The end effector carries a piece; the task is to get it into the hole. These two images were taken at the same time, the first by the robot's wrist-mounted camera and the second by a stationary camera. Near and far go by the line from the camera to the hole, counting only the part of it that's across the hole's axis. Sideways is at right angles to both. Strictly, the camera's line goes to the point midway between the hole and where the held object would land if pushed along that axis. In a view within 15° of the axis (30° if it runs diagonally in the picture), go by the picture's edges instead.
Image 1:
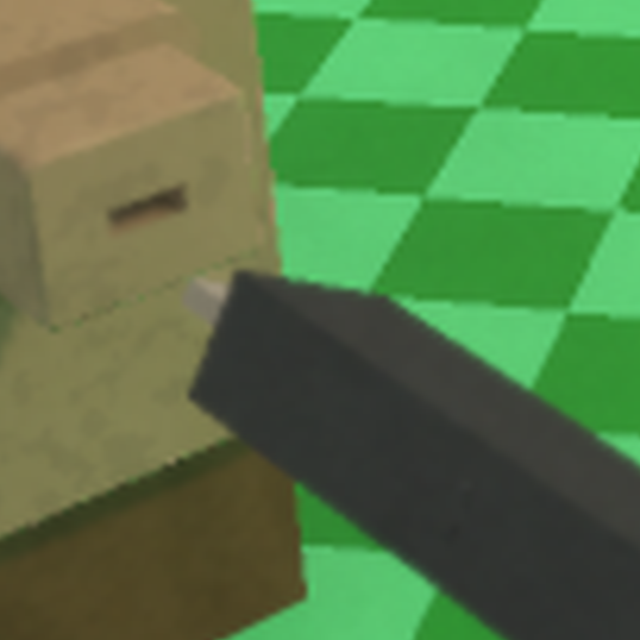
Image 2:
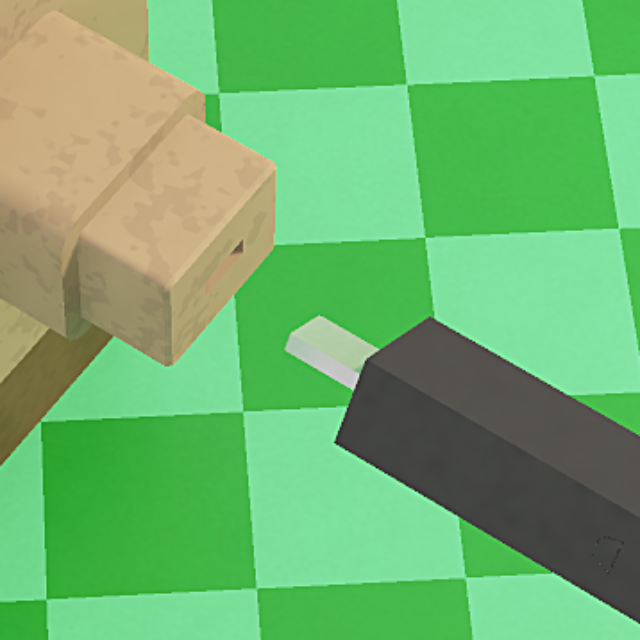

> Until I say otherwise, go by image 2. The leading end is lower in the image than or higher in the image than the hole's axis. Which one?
lower

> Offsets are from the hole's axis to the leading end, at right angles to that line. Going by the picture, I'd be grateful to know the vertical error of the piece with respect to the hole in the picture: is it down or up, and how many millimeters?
Down, 1.3 mm

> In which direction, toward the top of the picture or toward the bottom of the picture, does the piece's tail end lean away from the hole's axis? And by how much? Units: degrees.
0°

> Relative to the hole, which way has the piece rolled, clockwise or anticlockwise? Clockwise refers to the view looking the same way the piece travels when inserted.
clockwise
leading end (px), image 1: (217, 295)
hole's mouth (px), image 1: (148, 210)
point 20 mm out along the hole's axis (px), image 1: (339, 343)
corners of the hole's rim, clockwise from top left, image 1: (107, 211), (184, 183), (187, 209), (111, 238)
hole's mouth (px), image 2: (224, 267)
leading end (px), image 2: (301, 332)
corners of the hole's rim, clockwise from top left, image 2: (243, 238), (242, 252), (205, 296), (205, 282)
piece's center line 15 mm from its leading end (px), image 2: (467, 428)
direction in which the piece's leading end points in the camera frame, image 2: [-0.82, -0.47, 0.34]
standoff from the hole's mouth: 0.0073 m
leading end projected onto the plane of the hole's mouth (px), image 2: (223, 286)
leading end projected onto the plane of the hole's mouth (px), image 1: (152, 248)
